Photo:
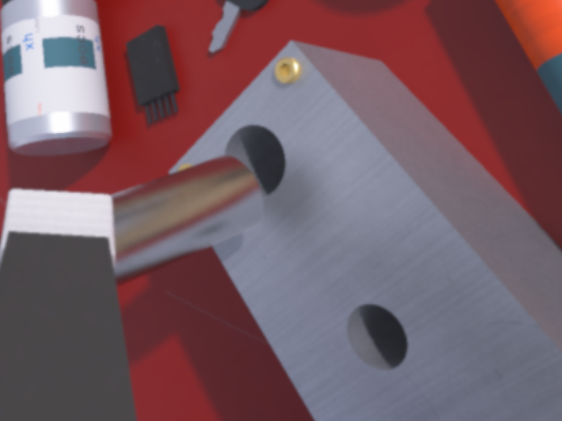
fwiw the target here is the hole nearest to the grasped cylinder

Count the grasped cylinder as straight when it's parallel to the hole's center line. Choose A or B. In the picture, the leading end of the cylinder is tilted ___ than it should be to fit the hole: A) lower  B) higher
B

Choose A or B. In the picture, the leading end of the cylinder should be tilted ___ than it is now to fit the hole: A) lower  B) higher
A

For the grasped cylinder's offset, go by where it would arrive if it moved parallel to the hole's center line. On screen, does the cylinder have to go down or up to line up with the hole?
Up

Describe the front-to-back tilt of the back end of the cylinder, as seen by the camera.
Leaning away from the camera

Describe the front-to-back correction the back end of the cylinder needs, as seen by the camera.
Leaning toward the camera

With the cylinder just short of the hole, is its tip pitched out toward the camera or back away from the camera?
Out toward the camera

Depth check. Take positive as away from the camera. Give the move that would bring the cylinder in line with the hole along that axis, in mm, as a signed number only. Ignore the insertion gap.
+2.7
